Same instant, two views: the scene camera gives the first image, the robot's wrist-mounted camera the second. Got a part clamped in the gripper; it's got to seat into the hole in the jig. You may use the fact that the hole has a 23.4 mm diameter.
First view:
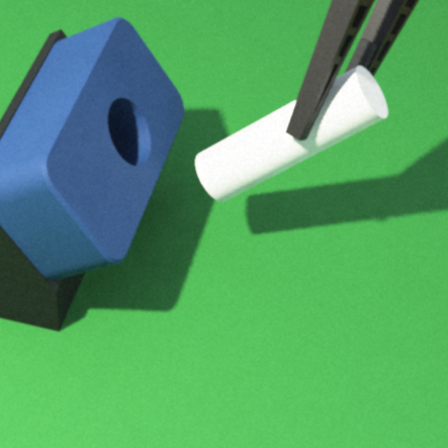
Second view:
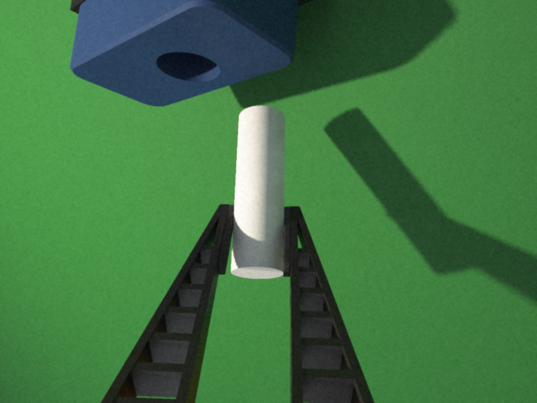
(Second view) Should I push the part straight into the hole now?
No. Tilt the part's tail end 11° away from the camera, pivoting on its tip. Shift the part 0.030 m left and 0.015 m towards the camera. Then push it straight in.
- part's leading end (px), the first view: [212, 177]
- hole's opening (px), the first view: [129, 131]
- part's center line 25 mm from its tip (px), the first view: [272, 145]
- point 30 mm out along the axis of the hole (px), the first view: [204, 106]
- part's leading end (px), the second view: [262, 118]
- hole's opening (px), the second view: [188, 67]
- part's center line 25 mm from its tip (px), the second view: [260, 174]
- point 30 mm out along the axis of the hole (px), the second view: [179, 145]
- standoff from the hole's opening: 0.010 m
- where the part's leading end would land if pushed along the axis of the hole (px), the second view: [264, 94]
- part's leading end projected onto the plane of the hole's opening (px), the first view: [187, 184]
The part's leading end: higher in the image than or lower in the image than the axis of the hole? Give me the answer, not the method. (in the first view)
lower
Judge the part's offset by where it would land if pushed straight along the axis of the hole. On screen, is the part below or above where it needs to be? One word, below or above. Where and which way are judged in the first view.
below
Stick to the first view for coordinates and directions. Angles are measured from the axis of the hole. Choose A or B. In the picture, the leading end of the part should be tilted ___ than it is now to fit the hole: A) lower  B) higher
B
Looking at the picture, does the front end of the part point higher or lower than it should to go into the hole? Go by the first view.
lower
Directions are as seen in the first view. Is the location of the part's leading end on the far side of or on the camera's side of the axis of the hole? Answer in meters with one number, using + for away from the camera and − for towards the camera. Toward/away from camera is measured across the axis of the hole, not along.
0.025
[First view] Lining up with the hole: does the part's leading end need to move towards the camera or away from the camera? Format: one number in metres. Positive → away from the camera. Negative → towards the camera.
-0.025
